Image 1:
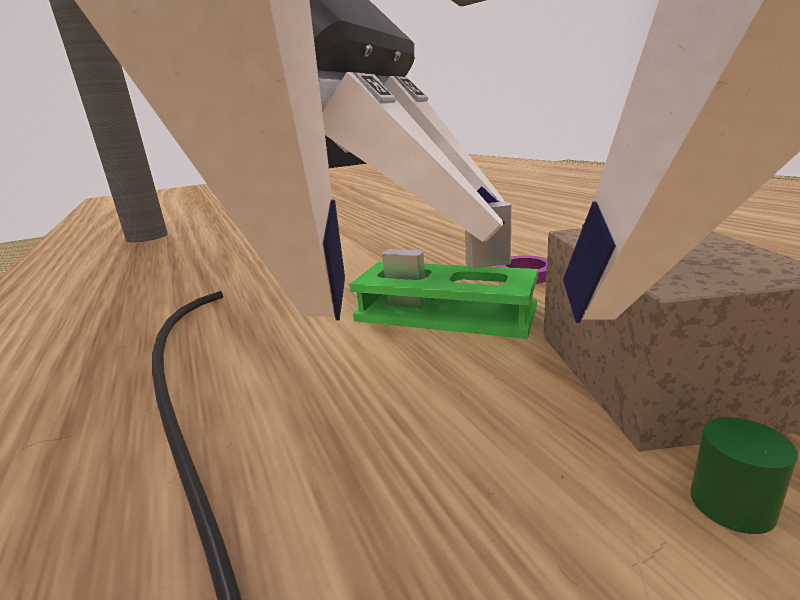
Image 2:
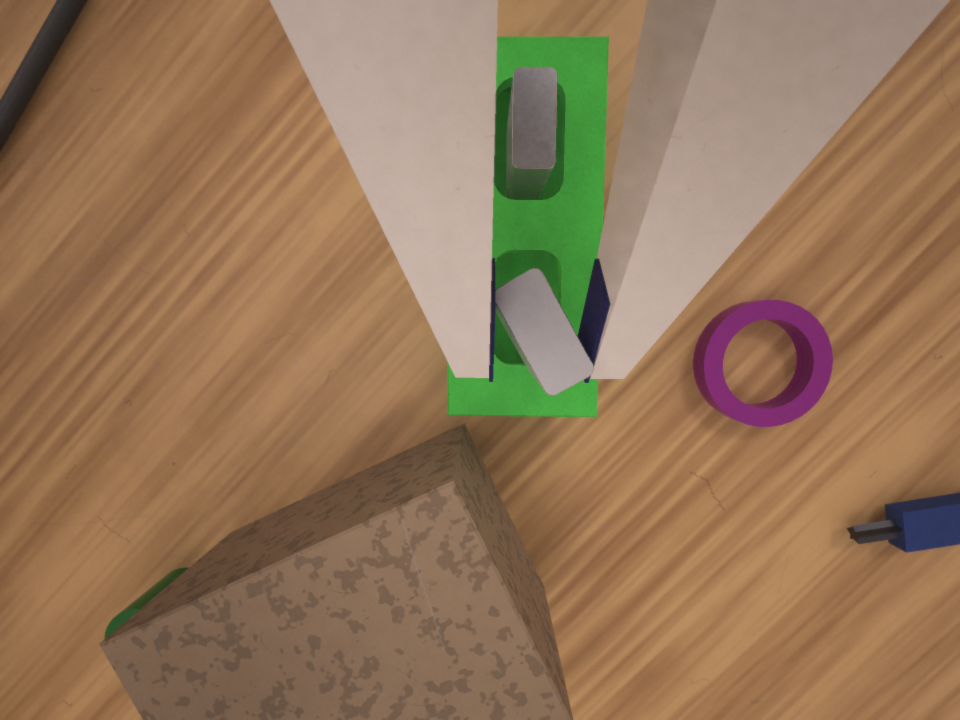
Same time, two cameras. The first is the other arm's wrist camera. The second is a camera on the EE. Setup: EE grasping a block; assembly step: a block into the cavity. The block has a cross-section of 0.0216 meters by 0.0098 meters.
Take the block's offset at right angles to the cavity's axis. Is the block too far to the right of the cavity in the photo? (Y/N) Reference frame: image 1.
Y
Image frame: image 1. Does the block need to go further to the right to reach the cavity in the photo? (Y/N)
N
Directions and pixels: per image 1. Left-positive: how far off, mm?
-5 mm
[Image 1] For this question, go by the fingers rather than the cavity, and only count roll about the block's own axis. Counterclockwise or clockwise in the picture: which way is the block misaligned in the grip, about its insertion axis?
counterclockwise
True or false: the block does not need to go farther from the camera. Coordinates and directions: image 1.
False
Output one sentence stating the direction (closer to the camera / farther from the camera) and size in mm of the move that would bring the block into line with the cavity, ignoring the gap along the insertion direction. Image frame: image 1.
Move it 1 mm farther from the camera.
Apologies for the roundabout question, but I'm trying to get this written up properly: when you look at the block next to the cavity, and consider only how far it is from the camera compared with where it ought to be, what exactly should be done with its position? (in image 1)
Move it farther from the camera
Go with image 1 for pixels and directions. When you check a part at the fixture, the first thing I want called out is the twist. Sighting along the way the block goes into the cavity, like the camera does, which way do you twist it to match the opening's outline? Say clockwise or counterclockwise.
clockwise
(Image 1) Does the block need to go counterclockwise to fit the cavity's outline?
No
